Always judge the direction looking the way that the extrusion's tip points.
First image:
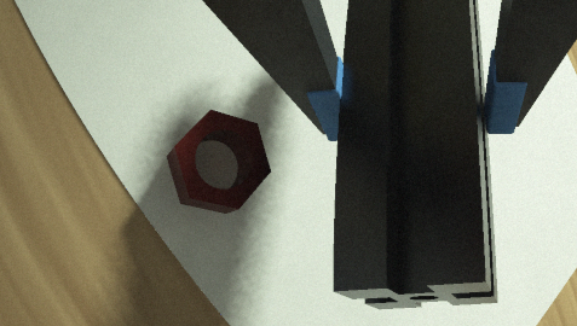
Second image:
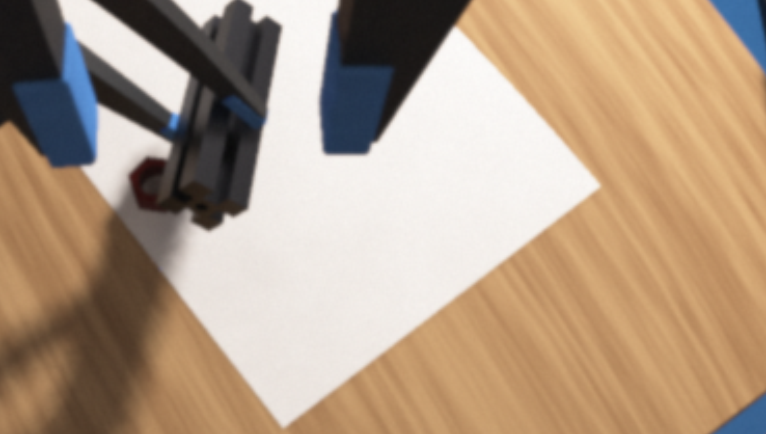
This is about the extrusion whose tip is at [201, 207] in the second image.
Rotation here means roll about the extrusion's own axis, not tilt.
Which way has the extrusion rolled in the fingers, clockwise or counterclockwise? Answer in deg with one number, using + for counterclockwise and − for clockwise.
-10
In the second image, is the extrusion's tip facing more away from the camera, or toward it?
Toward
